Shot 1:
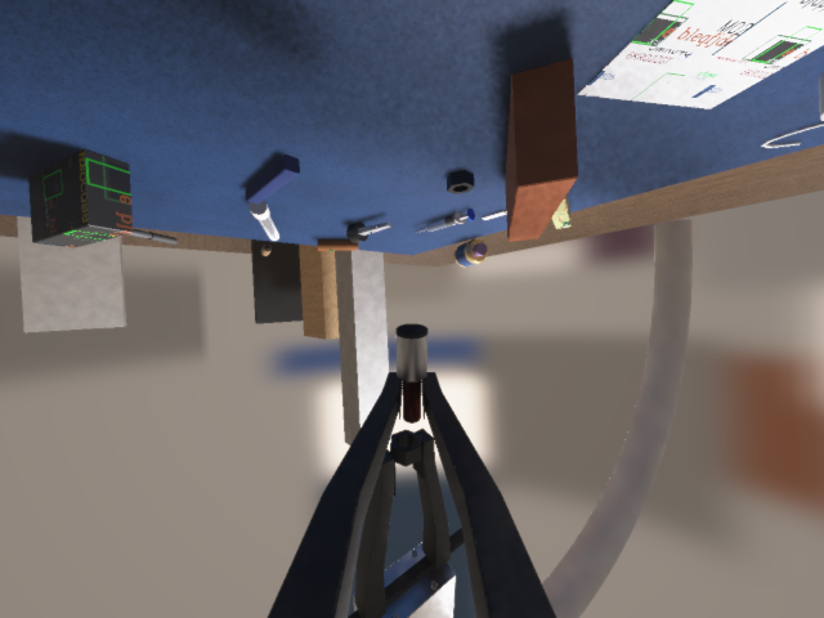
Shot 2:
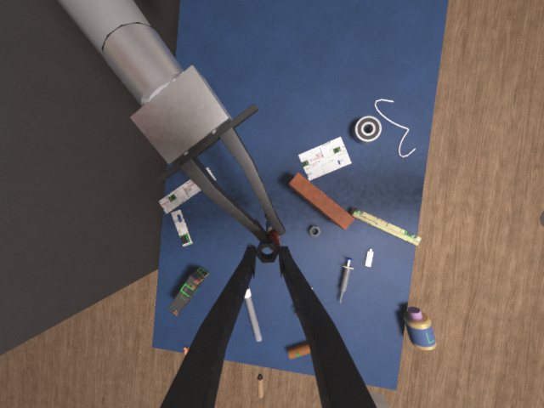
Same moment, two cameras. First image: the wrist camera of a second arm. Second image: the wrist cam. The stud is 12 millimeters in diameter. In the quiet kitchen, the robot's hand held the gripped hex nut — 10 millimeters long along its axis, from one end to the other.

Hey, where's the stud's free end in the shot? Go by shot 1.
[411, 417]
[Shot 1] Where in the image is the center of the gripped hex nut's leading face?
[405, 440]
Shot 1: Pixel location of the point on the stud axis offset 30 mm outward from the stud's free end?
[411, 455]
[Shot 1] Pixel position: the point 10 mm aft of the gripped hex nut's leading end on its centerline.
[405, 453]
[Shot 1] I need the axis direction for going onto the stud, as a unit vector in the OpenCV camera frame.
[0.00, -0.96, -0.27]
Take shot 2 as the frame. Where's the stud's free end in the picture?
[274, 246]
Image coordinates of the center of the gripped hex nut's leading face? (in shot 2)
[267, 248]
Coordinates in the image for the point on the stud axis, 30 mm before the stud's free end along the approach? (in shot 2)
[275, 263]
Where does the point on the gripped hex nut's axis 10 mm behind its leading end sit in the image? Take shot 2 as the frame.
[267, 253]
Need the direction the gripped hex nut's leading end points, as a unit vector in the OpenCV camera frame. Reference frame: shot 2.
[-0.01, -0.24, 0.97]
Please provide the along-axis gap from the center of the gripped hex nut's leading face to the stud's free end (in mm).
10.8
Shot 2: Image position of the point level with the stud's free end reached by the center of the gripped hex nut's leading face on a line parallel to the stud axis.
[267, 243]
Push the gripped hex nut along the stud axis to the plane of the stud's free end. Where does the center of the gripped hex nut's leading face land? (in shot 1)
[405, 425]
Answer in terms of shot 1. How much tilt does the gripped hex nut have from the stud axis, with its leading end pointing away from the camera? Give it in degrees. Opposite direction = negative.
2
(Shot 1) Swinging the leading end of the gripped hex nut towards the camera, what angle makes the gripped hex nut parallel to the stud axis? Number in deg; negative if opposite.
2
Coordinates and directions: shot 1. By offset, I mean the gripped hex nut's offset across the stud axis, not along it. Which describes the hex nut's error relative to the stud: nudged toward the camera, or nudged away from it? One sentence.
It's nudged toward the camera.
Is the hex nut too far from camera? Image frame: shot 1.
No
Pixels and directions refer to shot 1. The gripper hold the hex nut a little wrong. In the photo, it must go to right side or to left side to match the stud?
Right side
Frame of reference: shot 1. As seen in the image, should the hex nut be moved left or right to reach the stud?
Right
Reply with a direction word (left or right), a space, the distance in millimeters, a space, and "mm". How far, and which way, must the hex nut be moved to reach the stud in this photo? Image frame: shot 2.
right 7.2 mm
